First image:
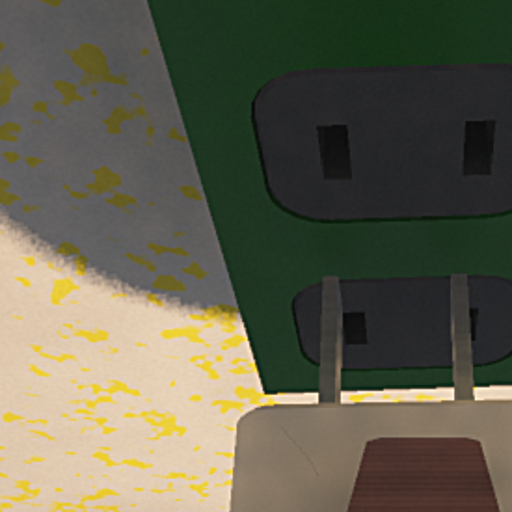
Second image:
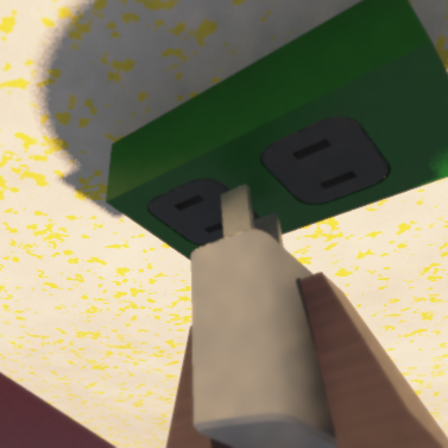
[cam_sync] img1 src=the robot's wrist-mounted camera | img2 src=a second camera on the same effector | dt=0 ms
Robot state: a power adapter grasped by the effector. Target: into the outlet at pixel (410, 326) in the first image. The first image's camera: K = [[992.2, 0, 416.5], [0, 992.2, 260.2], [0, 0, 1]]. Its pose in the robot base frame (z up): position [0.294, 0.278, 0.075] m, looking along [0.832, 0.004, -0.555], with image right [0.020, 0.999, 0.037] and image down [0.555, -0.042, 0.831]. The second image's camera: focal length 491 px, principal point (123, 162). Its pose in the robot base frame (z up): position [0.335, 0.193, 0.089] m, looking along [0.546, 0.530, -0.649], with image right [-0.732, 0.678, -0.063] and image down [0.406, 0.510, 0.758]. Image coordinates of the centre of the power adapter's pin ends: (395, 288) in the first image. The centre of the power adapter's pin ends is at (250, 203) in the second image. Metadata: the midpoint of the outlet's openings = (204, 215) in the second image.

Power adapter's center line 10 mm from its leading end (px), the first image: (396, 377)
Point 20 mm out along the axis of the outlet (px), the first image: (416, 495)
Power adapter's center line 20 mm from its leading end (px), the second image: (259, 284)
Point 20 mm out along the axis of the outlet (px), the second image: (208, 290)
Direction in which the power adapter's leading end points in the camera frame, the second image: [0.07, -0.75, 0.66]
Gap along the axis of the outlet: 0.32 cm
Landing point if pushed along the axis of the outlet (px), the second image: (248, 192)
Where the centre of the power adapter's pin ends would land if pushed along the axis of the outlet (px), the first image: (394, 262)
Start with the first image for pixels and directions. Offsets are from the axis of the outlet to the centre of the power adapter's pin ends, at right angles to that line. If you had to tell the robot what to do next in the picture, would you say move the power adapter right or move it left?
I'd say move it right.
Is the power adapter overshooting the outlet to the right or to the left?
left
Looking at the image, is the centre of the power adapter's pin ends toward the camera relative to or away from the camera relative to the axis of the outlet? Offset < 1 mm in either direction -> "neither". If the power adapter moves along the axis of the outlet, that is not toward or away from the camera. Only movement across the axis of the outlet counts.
Toward
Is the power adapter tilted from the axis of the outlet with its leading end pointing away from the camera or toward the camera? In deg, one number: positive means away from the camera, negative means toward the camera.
0
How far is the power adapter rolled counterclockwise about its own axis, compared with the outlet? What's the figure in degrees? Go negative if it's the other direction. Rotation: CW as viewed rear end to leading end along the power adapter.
0
